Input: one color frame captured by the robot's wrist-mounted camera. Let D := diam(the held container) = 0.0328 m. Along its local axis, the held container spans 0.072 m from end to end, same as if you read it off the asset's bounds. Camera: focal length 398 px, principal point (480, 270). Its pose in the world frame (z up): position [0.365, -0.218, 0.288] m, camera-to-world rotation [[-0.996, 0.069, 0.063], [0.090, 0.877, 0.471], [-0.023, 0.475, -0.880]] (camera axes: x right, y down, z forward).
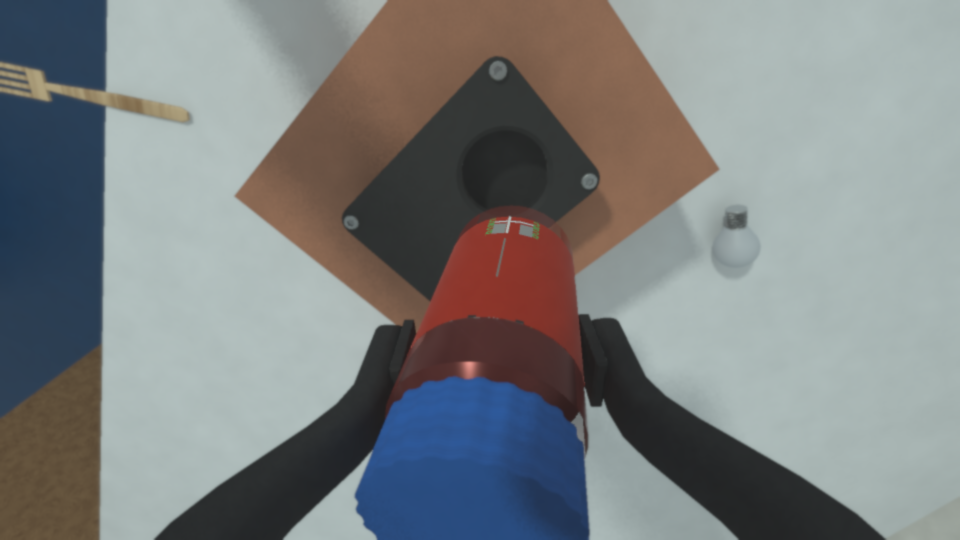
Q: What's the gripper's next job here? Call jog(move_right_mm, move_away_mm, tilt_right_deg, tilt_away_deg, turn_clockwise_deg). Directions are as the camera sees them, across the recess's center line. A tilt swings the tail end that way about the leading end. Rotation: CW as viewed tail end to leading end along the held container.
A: jog(0.3, -6.1, 8, -3, 0)

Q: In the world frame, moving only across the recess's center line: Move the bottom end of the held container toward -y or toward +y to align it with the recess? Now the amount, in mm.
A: -y, 6.1 mm

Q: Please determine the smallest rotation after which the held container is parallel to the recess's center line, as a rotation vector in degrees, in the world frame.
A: [3, -8, 0]

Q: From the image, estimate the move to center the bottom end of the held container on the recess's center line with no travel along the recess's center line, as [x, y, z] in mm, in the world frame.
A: [0.1, -6.1, 0.0]
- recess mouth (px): (504, 176)
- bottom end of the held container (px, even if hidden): (513, 257)
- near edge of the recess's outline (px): (499, 131)
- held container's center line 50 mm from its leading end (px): (490, 397)
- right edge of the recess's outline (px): (548, 170)
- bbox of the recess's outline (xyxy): [461, 131, 548, 218]
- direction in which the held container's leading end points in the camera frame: [0.15, -0.52, 0.84]
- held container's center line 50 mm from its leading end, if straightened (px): (528, 386)
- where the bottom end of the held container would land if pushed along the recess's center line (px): (505, 191)
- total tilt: 8 deg
